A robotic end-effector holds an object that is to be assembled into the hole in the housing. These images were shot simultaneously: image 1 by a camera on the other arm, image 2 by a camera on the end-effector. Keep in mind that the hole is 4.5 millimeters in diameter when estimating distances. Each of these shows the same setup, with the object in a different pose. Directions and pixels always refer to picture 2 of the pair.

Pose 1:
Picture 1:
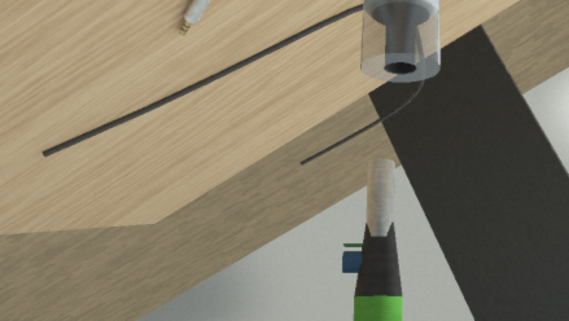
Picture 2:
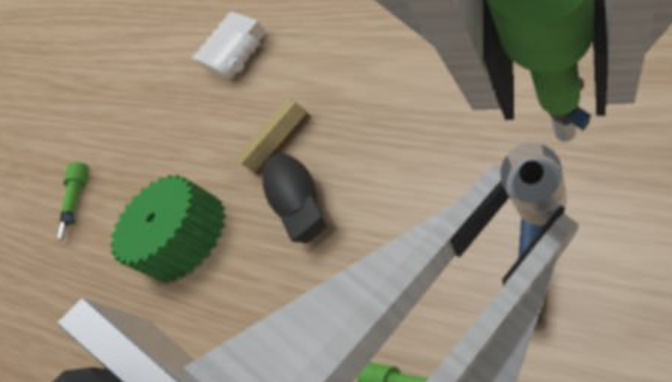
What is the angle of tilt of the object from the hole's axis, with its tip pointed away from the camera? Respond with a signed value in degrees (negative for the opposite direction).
0.3
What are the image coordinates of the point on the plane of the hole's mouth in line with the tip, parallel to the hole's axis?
(567, 150)

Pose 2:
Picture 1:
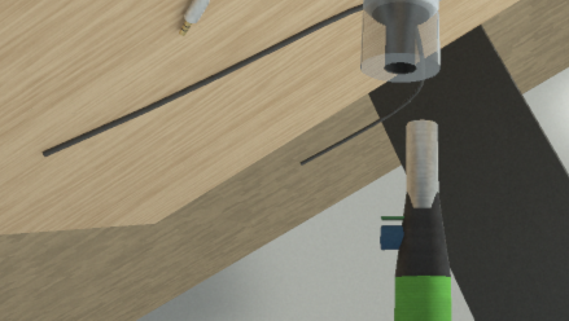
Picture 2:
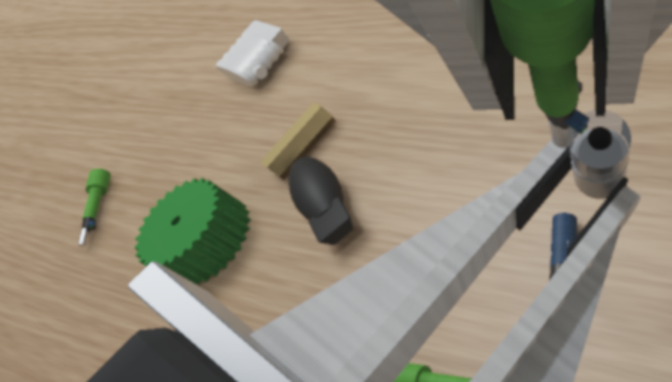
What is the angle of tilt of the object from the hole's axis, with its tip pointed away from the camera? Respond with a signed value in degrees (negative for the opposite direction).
0.0
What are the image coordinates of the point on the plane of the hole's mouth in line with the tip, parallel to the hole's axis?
(565, 155)
